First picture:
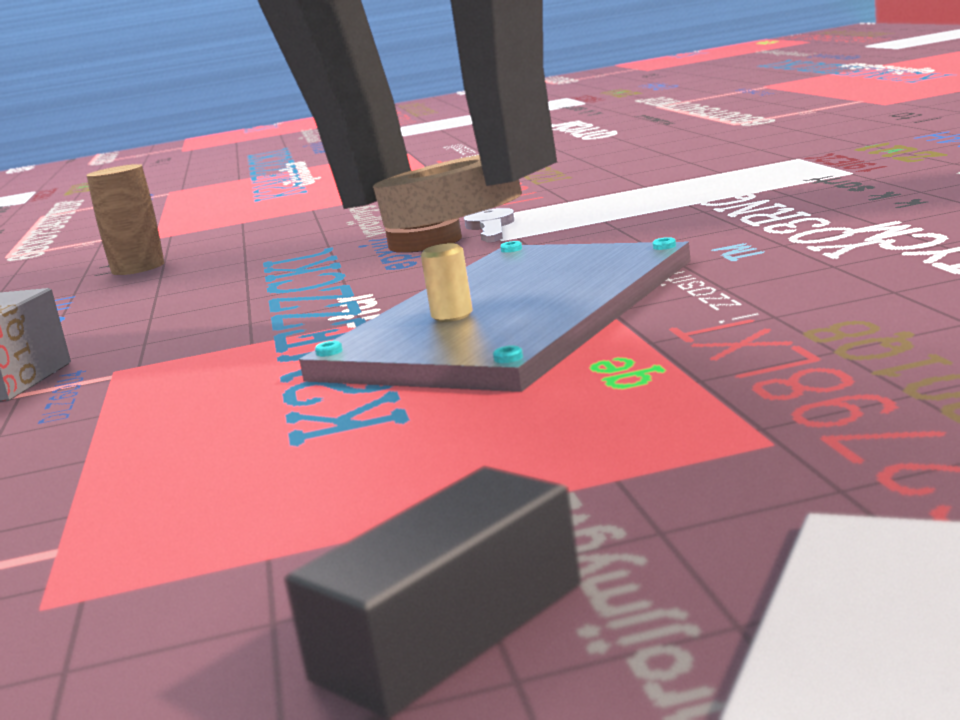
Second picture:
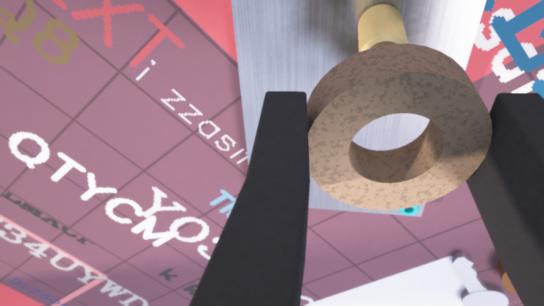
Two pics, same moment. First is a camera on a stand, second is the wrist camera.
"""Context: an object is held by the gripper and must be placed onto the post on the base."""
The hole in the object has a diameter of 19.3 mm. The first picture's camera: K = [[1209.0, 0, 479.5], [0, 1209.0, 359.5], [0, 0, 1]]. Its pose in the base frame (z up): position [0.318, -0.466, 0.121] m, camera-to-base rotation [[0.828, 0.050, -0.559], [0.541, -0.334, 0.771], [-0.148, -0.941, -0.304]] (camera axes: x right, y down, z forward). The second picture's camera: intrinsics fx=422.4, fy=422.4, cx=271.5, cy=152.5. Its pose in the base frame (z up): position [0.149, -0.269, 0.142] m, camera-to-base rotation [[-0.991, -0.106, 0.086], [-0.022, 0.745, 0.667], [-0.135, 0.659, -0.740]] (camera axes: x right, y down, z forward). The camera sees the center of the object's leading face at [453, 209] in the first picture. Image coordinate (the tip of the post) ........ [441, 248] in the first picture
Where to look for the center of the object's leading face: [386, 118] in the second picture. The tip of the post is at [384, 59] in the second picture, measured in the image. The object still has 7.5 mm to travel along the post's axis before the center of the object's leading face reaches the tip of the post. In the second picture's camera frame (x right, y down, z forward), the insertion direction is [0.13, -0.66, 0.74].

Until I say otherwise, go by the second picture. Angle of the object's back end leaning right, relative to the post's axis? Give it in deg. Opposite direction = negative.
5.4
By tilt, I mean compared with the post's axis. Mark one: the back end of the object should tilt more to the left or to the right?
left
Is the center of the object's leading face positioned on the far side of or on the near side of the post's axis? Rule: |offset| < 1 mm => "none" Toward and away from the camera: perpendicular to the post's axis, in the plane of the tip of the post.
Far side
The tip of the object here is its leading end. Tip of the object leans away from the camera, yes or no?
No
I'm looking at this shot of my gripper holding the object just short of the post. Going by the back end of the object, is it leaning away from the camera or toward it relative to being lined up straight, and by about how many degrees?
Away from the camera, 1.5°
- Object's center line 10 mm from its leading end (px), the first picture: [444, 172]
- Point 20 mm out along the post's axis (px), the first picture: [428, 171]
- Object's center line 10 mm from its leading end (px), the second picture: [394, 147]
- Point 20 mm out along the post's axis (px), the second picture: [391, 112]
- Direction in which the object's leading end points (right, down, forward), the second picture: [0.04, -0.66, 0.75]
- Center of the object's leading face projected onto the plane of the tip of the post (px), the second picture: [384, 99]
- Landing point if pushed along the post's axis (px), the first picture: [457, 237]
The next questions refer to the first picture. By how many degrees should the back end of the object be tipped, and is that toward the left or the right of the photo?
4.6°, toward the right.
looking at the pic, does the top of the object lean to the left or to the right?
left
